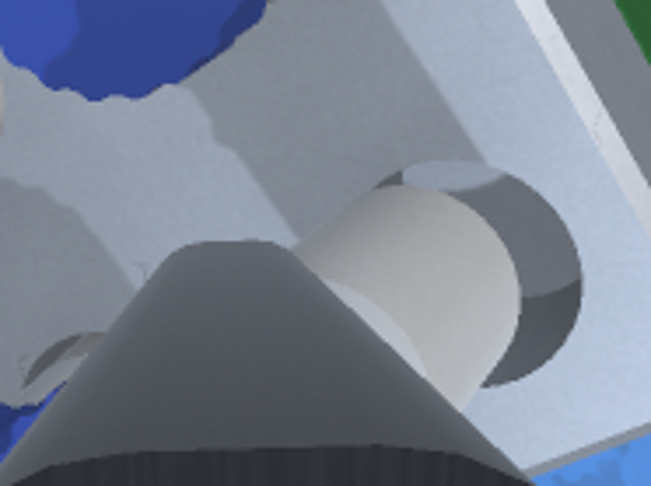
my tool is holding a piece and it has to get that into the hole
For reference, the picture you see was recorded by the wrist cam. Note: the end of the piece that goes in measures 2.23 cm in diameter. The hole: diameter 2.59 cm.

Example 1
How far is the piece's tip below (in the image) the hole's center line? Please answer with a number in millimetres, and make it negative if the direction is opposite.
-1
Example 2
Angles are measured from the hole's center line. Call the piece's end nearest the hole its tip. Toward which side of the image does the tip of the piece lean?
Right
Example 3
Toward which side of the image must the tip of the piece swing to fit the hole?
Left
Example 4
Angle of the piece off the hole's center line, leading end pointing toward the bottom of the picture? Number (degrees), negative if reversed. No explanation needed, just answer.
2
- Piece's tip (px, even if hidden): (414, 287)
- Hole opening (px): (457, 276)
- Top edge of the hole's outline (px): (466, 160)
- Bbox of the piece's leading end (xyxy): [323, 193, 510, 379]
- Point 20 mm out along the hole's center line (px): (410, 352)
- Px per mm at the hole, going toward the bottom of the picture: 8.8
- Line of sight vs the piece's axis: 26°
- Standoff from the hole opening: 7 mm
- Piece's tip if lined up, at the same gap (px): (442, 300)
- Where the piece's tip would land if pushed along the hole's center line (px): (430, 264)
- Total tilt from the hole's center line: 4°
